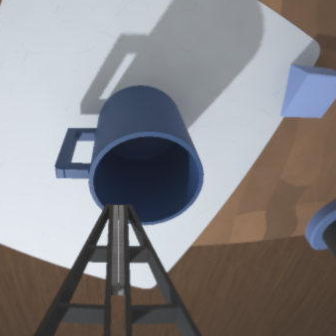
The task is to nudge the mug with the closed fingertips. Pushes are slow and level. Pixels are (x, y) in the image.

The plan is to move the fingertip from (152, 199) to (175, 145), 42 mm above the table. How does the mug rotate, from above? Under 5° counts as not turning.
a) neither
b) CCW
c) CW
b
